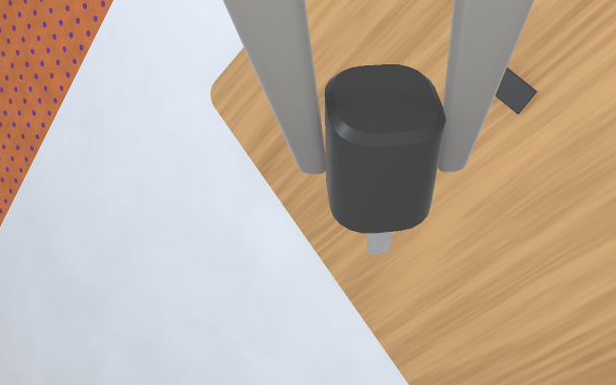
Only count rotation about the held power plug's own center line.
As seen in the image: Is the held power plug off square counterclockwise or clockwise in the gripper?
Counterclockwise

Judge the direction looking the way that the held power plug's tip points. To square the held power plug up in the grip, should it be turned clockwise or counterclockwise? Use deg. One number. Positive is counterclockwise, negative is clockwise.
-9

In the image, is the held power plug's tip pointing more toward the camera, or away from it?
Away
